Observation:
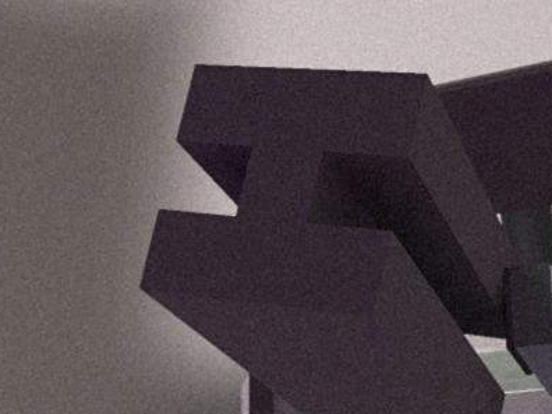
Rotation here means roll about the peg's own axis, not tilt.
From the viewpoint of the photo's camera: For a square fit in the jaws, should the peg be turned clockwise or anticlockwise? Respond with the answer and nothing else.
Anticlockwise
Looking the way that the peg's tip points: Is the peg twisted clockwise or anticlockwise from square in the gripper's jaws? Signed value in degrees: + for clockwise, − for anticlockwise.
-14
